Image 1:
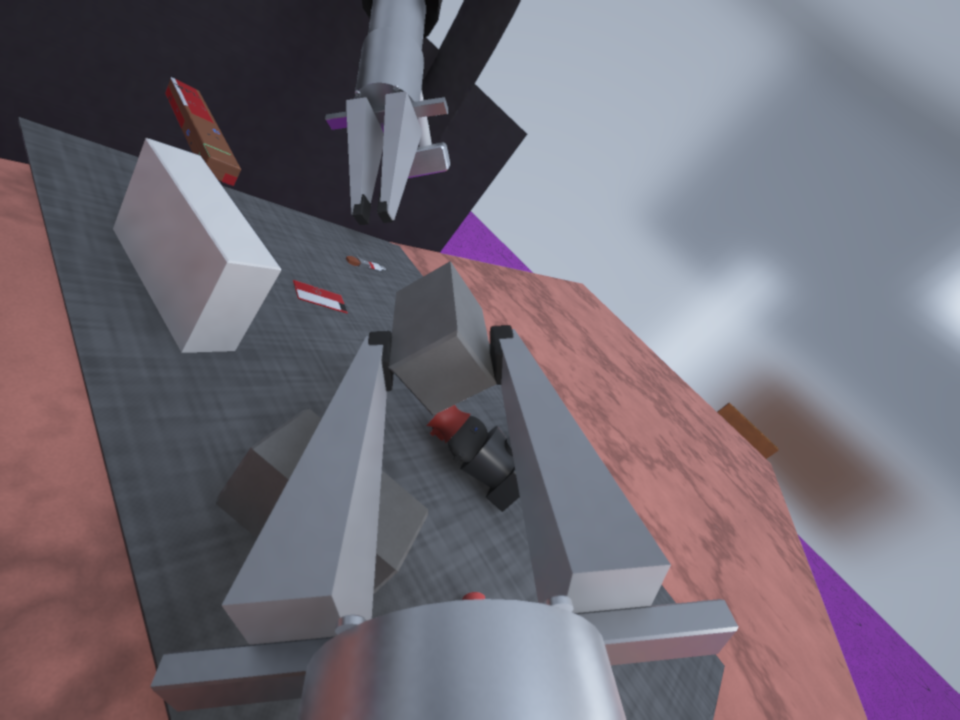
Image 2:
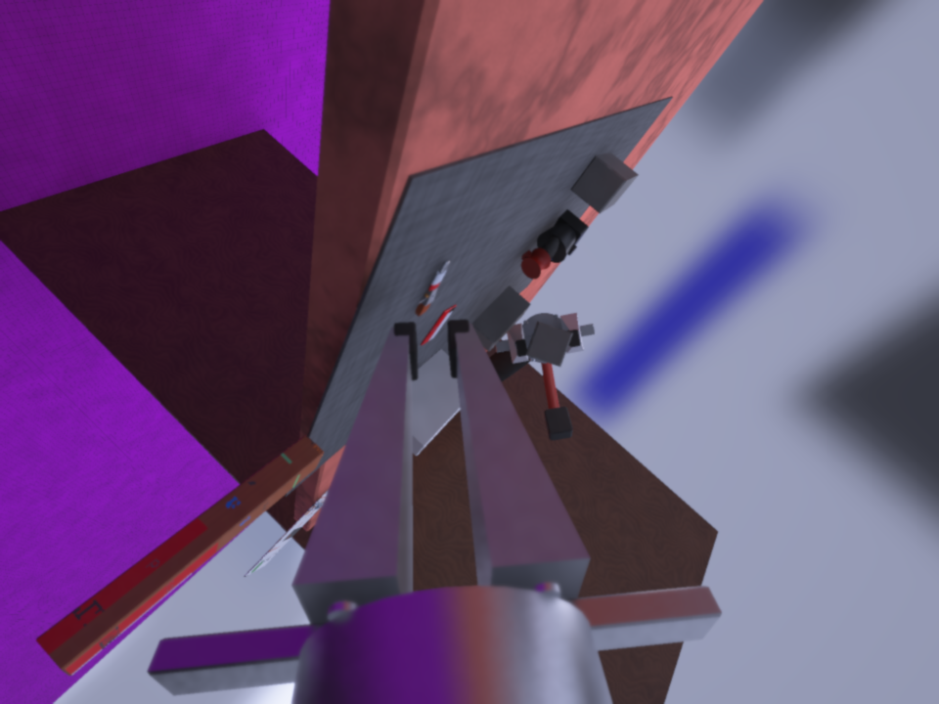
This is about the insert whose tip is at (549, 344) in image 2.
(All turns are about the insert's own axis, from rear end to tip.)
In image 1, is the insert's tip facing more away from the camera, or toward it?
away

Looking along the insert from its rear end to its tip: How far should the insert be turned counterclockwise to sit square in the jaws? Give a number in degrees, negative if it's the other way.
-30

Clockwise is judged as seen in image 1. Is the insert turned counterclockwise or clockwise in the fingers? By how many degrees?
counterclockwise, 30 degrees

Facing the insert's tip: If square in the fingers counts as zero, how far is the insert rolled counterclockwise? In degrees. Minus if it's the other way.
-30
